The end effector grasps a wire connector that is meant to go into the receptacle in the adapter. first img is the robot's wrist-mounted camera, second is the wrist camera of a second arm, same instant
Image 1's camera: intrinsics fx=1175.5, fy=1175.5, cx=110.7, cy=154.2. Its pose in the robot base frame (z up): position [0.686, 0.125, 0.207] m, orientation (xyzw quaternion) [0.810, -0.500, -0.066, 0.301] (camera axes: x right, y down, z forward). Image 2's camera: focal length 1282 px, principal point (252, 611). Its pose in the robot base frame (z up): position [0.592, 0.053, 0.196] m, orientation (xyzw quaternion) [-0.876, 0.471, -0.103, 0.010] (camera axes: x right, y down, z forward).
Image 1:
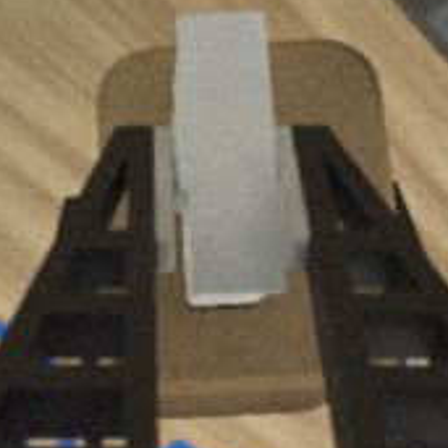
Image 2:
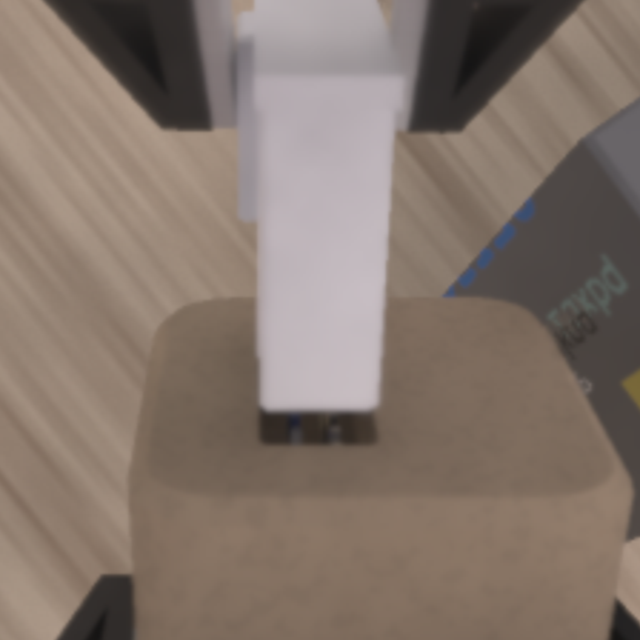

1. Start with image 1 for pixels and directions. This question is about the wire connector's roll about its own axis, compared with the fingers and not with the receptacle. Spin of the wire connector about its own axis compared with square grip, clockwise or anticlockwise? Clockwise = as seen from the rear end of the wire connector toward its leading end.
anticlockwise
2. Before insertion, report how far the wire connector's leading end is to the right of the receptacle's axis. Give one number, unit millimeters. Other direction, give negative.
-0.1
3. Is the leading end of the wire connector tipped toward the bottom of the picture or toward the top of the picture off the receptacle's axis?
up
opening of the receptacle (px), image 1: (214, 197)
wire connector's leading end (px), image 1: (215, 190)
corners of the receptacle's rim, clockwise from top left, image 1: (171, 93), (241, 89), (259, 307), (185, 310)
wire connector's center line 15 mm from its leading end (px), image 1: (224, 165)
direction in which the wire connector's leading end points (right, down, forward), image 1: [0.02, 0.21, 0.98]
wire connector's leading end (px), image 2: (312, 332)
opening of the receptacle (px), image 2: (312, 374)
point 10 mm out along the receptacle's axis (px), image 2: (315, 252)
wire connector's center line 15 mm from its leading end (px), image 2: (316, 140)
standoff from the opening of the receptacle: 3.5 mm
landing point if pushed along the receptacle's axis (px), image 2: (311, 374)
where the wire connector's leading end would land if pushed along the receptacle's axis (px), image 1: (213, 197)
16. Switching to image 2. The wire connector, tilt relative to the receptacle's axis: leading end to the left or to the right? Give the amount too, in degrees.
0°
